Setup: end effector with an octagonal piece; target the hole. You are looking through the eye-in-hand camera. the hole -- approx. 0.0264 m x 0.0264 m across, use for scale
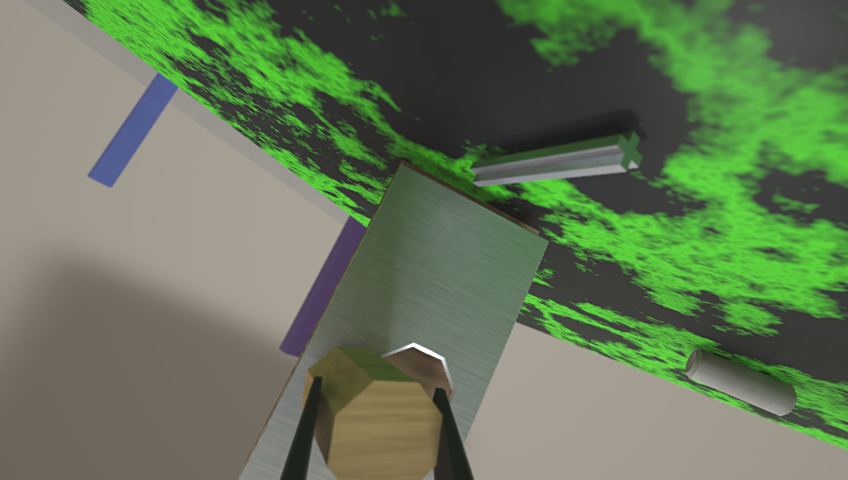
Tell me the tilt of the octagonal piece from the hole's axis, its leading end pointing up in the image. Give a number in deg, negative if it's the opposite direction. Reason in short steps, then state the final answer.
Leading end at [346, 389]
30 mm back along its center line: [374, 423]
If it were straight, that would be at [347, 412]
The difference has a component of 12.3 px down in the image
At about 4.23 px/mm, that's 12.3 / 4.23 = 2.9 mm
Its back end leans asin(2.9 / 30) = 6° that way, so its leading end points up in the image
Final answer: 6

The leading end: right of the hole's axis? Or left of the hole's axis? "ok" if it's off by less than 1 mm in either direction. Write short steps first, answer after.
Leading end at [346, 389], hole at [410, 390]
Gap along the axis ≈ 5.9 mm
Pushed straight in, it lands at [346, 386]
Its miss has a component of 64.5 px left
Scale that way ≈ 3.05 px/mm
Offset = 64.5 / 3.05 = 21.1 mm
Final answer: Left

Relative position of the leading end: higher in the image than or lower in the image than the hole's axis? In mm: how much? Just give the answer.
Higher, 2.0 mm

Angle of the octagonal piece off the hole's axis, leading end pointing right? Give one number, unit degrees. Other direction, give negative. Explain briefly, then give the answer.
Leading end at [346, 389]
30 mm back along its center line: [374, 423]
If it were straight, that would be at [347, 412]
The difference has a component of 27.3 px right
At about 4.08 px/mm, that's 27.3 / 4.08 = 6.7 mm
Its back end leans asin(6.7 / 30) = 13° that way, so its leading end points left
Final answer: -13

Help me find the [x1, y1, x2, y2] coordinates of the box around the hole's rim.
[369, 348, 450, 433]

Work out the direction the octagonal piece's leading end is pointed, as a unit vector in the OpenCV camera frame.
[-0.39, 0.04, 0.92]

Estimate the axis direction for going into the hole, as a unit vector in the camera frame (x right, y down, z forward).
[-0.18, 0.14, 0.97]

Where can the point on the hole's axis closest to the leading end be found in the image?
[413, 393]
